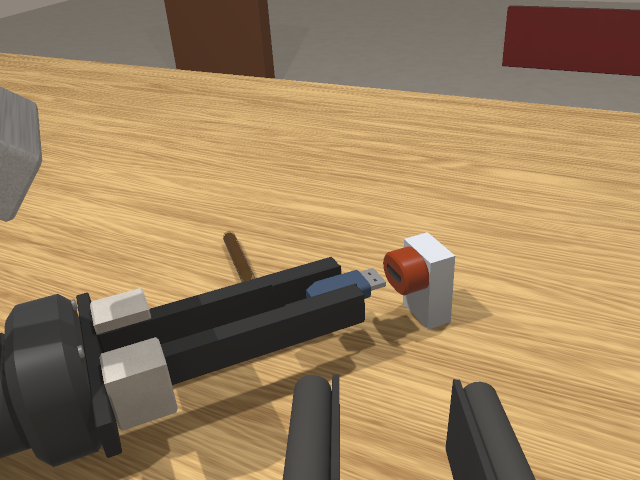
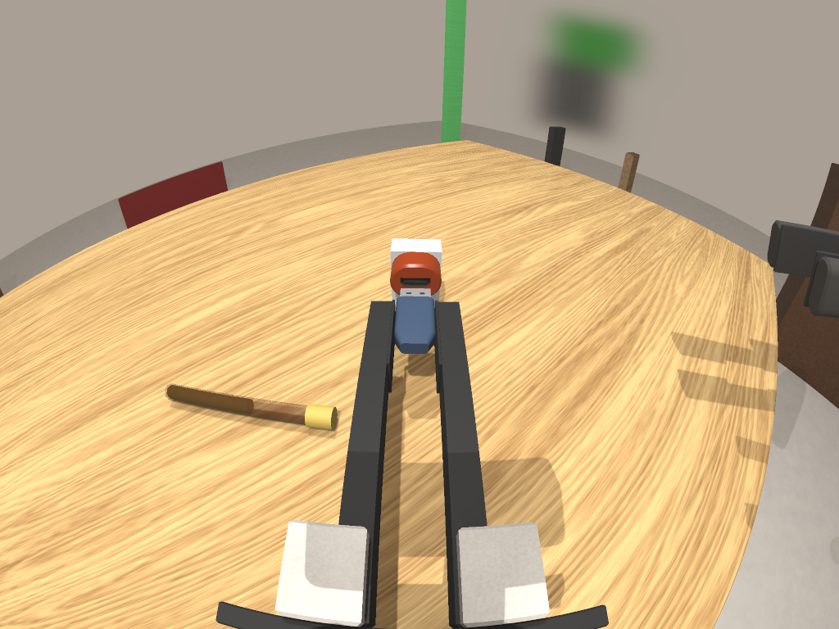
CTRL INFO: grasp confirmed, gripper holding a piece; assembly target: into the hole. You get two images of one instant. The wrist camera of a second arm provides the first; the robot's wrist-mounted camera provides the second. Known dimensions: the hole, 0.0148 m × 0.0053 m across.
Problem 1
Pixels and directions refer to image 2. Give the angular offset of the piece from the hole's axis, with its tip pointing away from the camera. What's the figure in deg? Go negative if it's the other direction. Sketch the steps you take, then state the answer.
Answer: If it were straight, the piece would be seen about 35° from end-on
It's seen about 35° from end-on
Its tail end leans 35 - 35 = 0°
Answer: 0
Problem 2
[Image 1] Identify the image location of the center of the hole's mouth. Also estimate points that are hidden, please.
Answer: (393, 273)
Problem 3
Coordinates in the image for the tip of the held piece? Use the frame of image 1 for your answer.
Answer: (379, 278)
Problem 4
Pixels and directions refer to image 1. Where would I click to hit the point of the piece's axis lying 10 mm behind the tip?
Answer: (362, 283)
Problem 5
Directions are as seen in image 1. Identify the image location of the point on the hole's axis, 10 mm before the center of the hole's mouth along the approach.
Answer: (376, 279)
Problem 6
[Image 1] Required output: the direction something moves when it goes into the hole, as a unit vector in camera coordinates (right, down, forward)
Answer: [0.92, -0.25, 0.31]
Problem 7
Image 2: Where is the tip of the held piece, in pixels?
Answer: (415, 291)
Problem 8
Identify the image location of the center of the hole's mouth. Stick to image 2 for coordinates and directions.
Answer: (415, 282)
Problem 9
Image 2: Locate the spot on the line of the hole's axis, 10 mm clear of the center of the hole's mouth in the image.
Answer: (415, 294)
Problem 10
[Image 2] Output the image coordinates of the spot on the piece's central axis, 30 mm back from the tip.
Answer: (414, 334)
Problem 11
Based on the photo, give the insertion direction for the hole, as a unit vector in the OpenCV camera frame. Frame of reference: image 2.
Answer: [0.00, -0.62, 0.78]
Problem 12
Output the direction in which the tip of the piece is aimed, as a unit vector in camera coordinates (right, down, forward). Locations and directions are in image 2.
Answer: [0.00, -0.63, 0.78]
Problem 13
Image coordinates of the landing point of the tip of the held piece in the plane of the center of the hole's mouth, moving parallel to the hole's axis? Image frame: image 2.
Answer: (415, 282)
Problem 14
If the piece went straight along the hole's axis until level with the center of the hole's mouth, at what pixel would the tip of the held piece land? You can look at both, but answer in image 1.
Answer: (393, 273)
